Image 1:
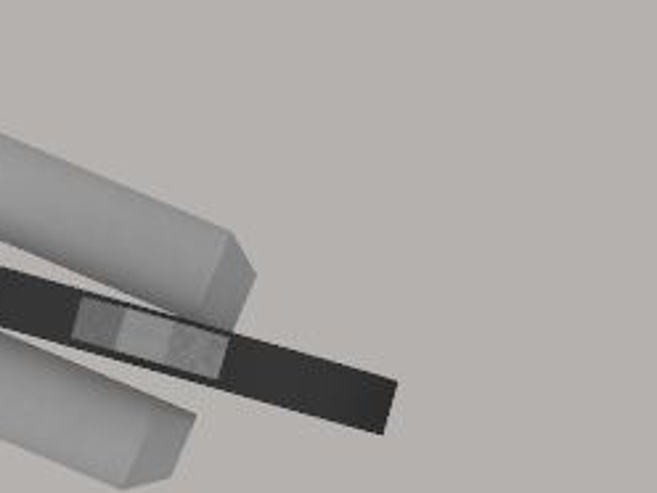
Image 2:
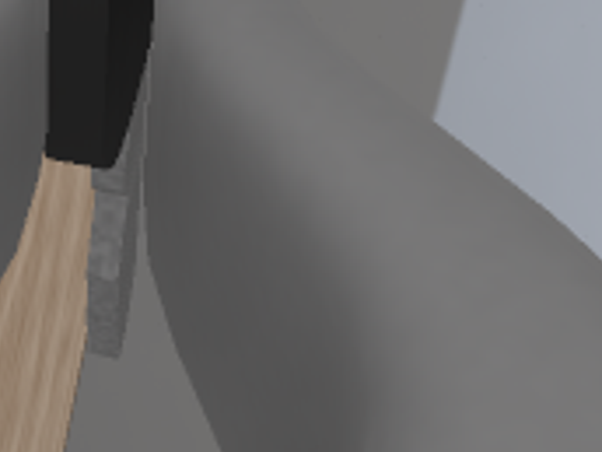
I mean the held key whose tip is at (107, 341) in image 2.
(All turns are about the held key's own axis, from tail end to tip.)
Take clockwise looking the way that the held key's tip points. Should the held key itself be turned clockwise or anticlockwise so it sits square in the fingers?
Anticlockwise
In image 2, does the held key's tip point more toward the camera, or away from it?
Away
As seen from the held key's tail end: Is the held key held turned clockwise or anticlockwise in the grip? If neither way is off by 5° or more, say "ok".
Clockwise
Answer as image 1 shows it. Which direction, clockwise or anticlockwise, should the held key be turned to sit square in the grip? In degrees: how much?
Clockwise, 7°
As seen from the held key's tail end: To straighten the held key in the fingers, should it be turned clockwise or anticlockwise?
Anticlockwise
